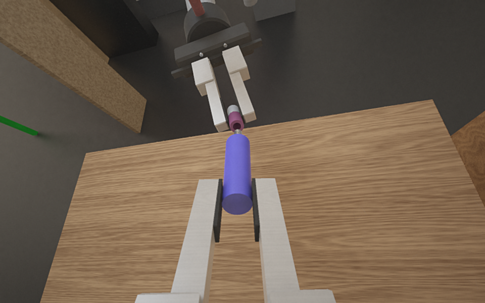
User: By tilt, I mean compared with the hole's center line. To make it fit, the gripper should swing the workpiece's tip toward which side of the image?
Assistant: Left
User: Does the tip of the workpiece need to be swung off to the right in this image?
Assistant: No.
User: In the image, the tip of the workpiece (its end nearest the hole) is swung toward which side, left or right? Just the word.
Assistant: right
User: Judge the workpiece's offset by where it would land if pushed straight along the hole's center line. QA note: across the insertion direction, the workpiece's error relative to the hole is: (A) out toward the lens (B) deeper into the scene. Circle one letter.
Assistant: B
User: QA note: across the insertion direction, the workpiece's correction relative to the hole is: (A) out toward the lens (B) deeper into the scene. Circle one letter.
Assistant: A
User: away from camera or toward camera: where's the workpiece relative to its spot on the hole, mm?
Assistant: away from camera, 2.6 mm
